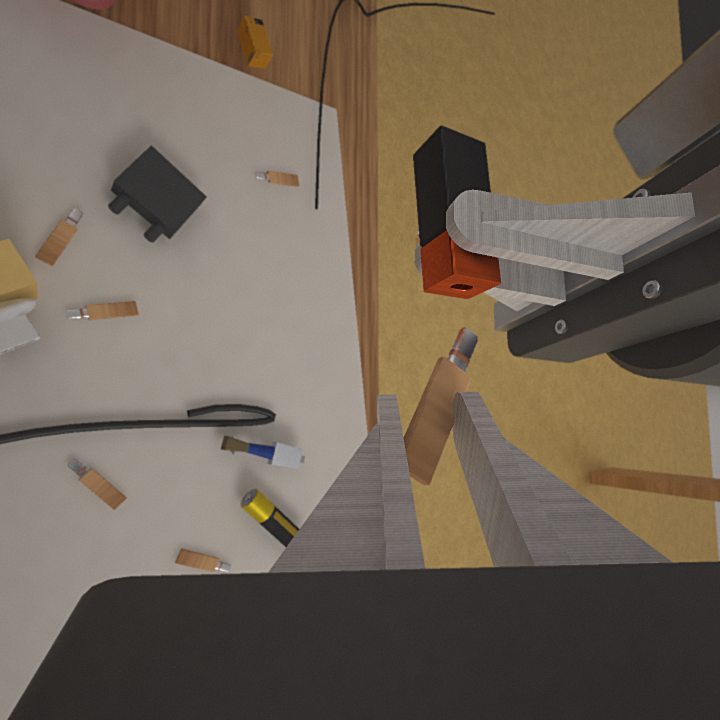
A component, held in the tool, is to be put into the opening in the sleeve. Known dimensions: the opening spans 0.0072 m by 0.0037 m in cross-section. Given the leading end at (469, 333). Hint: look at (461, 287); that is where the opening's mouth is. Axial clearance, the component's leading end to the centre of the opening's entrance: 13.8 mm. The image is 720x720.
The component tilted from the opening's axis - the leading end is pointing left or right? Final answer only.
right
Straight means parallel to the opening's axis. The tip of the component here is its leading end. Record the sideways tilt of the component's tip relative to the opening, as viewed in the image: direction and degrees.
Right, 22°
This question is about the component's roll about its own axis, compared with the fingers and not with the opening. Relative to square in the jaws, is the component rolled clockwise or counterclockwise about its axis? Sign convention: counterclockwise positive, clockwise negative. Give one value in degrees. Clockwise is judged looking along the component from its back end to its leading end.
-31
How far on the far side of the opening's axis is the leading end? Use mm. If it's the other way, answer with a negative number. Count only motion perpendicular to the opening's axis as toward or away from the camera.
-1
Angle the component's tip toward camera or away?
toward
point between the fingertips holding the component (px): (423, 408)
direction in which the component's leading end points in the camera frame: [0.43, -0.81, 0.40]
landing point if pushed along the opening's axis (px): (464, 286)
